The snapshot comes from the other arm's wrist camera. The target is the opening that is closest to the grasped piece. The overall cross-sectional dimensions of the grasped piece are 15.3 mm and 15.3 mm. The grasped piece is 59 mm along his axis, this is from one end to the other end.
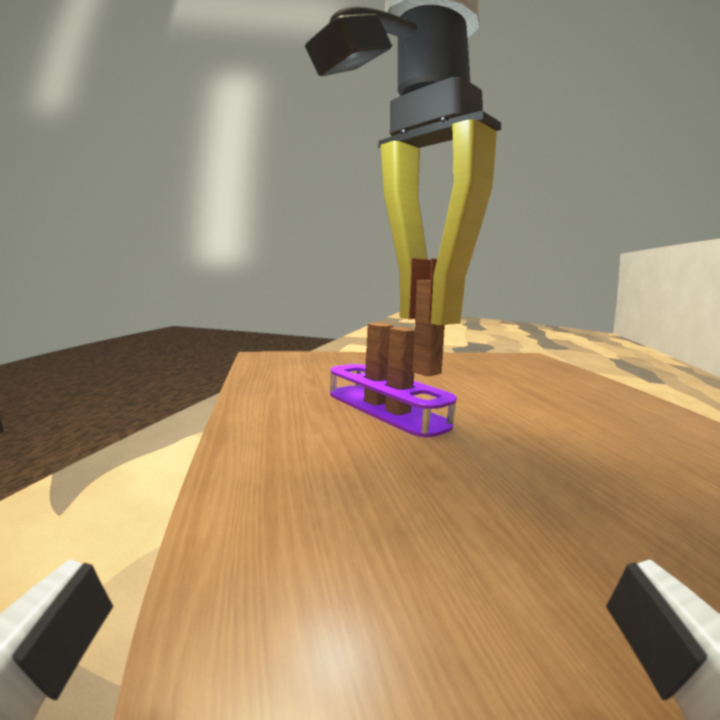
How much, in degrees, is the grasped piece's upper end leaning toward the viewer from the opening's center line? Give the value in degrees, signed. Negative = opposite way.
2
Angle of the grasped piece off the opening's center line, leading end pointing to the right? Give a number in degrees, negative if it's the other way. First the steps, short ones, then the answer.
Leading end at (427, 372)
30 mm back along its center line: (429, 326)
If it were straight, that would be at (430, 326)
The difference has a component of 1.0 px to the left
At about 1.57 px/mm, that's 1.0 / 1.57 = 0.6 mm
Its upper end leans asin(0.6 / 30) = 1° that way, so its leading end points to the right
Answer: 1
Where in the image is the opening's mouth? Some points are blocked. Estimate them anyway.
(425, 394)
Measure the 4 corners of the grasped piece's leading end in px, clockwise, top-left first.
(410, 371), (426, 368), (443, 373), (427, 377)
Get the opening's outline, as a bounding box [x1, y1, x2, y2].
[406, 389, 444, 400]
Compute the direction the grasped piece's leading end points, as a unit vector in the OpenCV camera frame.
[-0.02, 0.97, 0.25]
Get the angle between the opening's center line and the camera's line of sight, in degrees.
73°
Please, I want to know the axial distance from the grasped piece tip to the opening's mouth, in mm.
15.2 mm
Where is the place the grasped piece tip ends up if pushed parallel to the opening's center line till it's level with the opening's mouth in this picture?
(425, 394)
